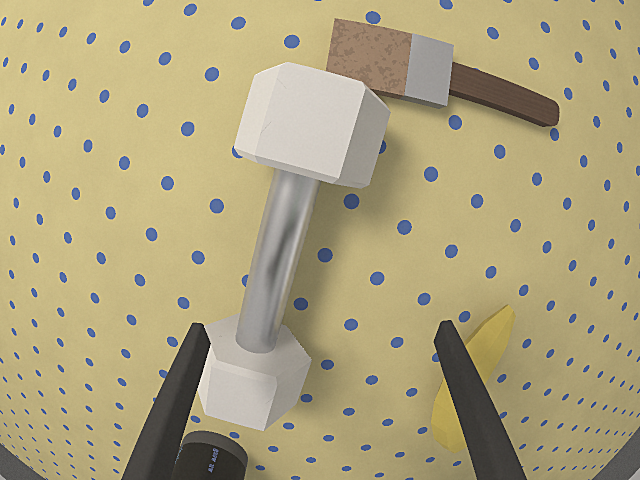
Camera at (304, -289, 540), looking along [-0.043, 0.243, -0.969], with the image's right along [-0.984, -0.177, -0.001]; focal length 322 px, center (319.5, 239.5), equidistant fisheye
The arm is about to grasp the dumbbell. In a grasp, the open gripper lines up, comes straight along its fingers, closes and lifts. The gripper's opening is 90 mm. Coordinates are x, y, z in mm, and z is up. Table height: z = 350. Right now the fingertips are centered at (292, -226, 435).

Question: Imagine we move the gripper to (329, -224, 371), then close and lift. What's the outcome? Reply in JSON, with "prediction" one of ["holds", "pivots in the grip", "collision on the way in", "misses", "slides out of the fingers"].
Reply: {"prediction": "pivots in the grip"}

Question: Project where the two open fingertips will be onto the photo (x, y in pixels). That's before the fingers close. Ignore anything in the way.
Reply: (182, 267) and (335, 267)

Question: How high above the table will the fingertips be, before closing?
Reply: 21 mm
